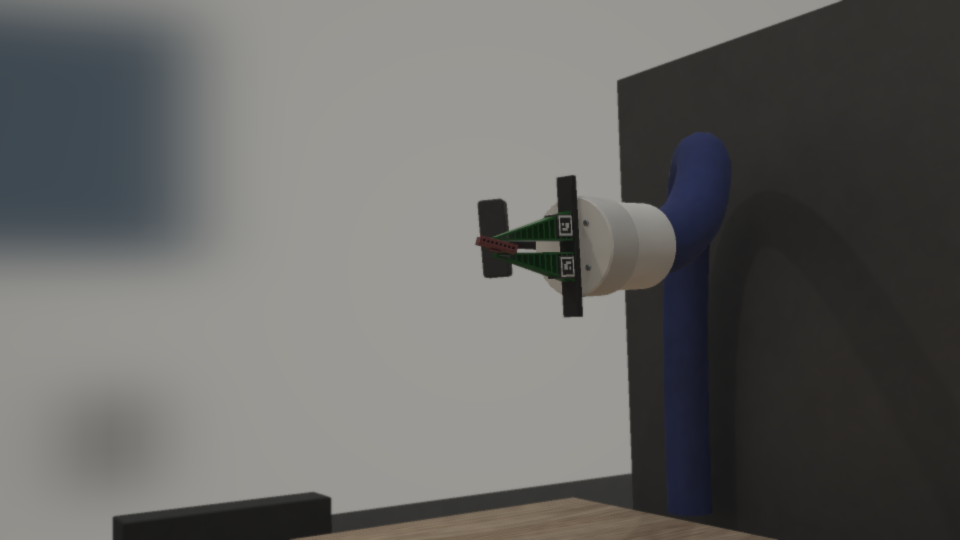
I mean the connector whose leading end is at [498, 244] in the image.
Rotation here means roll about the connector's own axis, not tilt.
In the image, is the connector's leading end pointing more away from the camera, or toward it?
Toward
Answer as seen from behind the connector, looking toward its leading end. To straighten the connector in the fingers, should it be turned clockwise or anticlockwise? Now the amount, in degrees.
Clockwise, 17°
